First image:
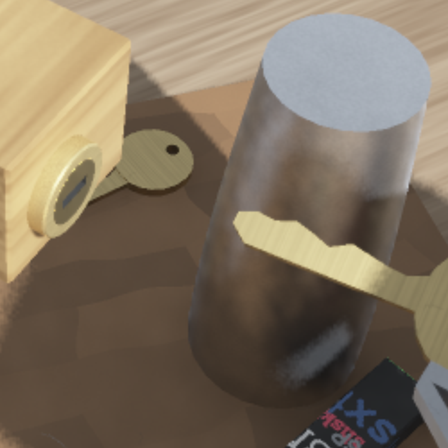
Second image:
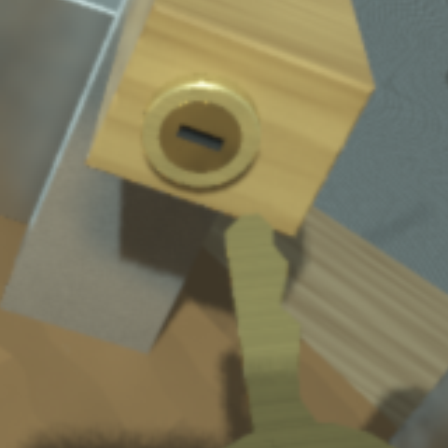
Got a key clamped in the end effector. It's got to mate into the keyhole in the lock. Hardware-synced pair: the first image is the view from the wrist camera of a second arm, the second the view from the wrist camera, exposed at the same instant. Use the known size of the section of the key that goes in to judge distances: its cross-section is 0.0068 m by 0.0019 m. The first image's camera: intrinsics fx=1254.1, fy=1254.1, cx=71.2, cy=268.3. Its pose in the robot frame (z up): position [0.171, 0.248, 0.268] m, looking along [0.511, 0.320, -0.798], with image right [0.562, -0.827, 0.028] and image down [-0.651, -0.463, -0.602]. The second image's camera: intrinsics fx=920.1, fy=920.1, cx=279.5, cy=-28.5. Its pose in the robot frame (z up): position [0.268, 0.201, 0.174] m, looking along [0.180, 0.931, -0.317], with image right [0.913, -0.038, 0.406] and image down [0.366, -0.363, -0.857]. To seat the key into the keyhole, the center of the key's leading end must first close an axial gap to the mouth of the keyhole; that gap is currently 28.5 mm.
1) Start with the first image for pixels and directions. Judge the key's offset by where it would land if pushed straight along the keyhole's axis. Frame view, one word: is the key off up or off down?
up
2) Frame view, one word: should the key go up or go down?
down
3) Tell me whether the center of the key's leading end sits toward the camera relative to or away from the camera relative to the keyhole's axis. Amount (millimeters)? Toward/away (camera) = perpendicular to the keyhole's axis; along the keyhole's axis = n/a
Toward, 4 mm
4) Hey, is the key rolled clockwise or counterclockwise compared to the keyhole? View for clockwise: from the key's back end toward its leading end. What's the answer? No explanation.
Counterclockwise
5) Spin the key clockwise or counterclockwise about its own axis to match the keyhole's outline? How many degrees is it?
Clockwise, 24°
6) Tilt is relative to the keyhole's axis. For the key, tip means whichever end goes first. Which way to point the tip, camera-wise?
Away from the camera.
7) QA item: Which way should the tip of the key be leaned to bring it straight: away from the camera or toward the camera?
The tip should be leaned 3° away from the camera.
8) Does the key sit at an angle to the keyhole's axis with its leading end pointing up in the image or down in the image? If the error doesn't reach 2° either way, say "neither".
Down
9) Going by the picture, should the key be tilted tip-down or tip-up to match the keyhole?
tip-up
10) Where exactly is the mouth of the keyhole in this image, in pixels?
[74, 192]
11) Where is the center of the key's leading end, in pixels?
[236, 219]
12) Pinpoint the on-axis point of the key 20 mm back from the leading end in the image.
[351, 265]
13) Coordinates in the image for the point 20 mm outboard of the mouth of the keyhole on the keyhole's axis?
[172, 244]
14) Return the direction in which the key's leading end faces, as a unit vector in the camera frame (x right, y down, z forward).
[-0.88, -0.38, 0.28]
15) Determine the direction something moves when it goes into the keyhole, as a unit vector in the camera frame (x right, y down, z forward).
[-0.83, -0.46, 0.32]
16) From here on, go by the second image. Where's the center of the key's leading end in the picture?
[250, 220]
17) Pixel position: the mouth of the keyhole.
[200, 137]
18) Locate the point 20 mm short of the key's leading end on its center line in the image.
[273, 342]
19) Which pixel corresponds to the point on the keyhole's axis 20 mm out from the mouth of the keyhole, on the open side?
[194, 217]
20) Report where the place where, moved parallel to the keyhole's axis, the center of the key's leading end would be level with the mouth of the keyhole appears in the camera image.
[249, 105]
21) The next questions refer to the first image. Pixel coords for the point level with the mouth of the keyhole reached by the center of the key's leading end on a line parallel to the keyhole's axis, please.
[91, 144]
